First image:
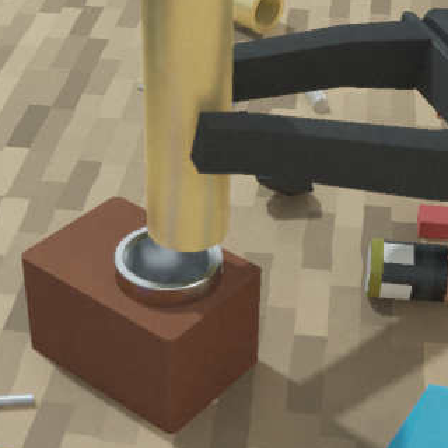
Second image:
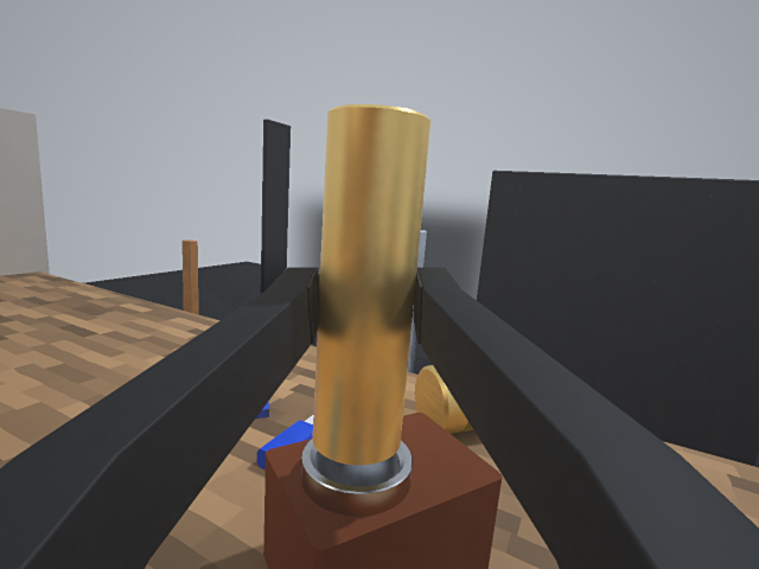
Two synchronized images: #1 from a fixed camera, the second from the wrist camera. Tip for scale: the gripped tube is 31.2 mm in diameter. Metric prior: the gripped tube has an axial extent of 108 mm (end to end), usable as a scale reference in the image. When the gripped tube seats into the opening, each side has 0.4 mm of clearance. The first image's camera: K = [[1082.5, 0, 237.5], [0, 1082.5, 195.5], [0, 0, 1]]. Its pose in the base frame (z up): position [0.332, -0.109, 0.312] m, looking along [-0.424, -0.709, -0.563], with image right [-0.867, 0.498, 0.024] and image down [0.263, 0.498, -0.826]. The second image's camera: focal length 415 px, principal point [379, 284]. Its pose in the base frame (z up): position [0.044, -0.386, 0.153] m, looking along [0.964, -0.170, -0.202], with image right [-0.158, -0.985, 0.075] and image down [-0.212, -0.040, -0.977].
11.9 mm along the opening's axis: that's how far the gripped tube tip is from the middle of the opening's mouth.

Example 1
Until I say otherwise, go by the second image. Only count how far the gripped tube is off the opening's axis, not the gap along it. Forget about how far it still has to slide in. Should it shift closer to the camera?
No

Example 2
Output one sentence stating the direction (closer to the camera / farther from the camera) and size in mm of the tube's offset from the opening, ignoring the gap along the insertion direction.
The tube is 7.7 mm closer to the camera.

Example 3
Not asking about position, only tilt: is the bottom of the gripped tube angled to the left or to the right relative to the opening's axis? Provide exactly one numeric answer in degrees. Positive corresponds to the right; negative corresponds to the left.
0

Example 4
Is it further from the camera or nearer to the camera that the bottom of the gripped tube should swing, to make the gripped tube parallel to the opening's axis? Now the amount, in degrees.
0°

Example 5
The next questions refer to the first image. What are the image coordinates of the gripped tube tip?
[188, 227]

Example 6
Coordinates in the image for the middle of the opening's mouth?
[168, 254]

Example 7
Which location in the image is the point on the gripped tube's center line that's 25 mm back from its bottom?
[187, 172]

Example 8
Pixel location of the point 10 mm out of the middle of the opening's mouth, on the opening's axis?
[168, 233]

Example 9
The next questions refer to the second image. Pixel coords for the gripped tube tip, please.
[356, 437]

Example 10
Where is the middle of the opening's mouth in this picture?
[357, 454]

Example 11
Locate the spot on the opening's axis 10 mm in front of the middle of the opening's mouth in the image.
[359, 430]

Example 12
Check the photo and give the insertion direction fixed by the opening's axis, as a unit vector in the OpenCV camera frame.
[-0.07, 0.98, 0.20]

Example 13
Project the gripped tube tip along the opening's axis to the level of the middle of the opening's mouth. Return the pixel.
[354, 467]

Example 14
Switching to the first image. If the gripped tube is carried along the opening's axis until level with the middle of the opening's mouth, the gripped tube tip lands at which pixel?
[188, 251]

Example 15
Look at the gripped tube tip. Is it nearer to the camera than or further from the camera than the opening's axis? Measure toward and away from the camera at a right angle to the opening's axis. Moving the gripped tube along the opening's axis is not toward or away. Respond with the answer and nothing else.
Further
